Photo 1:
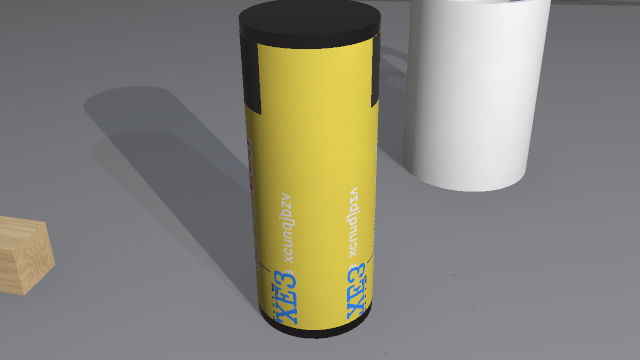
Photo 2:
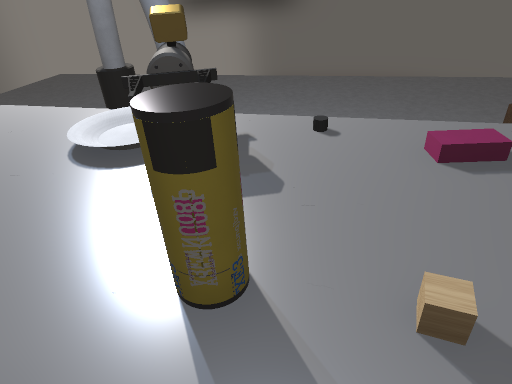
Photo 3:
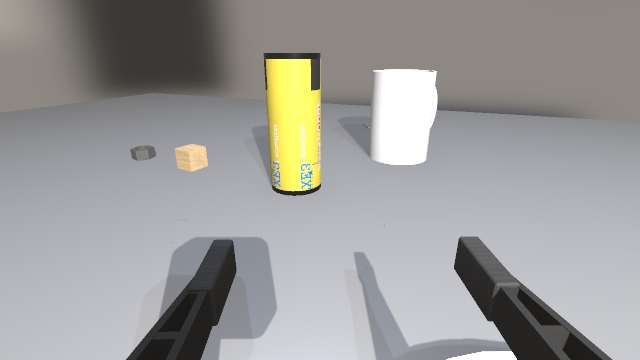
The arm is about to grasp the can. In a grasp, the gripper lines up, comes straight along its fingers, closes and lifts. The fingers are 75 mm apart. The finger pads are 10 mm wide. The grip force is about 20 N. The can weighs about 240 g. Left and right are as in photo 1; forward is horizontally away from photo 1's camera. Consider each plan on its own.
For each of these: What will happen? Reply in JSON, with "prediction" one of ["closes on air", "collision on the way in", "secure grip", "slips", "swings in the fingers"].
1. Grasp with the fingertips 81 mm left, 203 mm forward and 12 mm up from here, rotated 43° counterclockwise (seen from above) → {"prediction": "slips"}
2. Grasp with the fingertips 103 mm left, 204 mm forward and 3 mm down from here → {"prediction": "secure grip"}
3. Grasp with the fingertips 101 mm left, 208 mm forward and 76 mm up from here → {"prediction": "closes on air"}
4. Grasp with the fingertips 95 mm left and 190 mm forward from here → {"prediction": "slips"}
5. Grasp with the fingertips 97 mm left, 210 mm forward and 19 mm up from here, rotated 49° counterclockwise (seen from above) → {"prediction": "secure grip"}
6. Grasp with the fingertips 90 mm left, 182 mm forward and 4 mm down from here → {"prediction": "closes on air"}
